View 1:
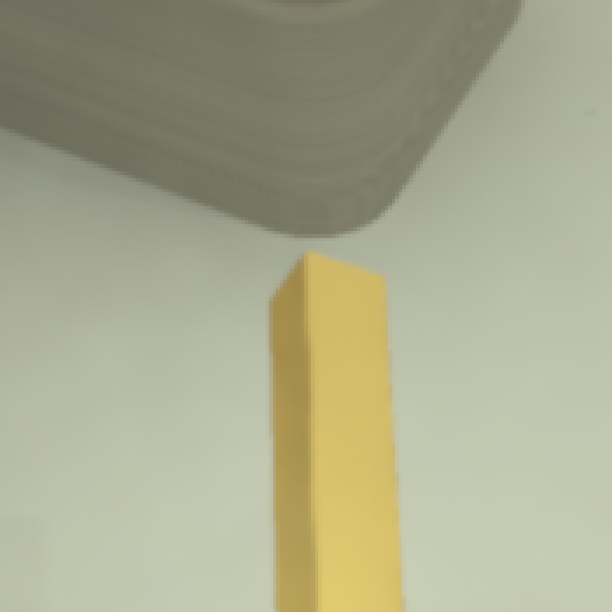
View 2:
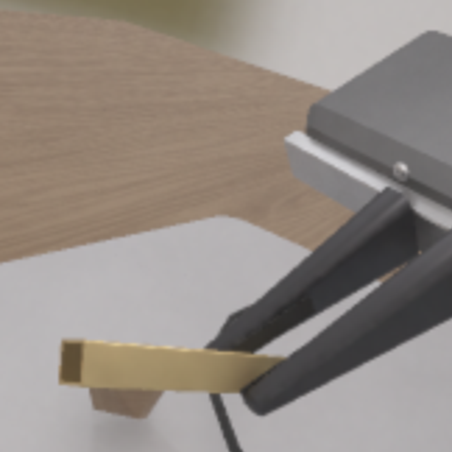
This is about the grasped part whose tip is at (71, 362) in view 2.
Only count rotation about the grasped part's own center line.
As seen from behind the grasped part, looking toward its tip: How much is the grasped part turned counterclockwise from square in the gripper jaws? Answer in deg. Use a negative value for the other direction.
-28
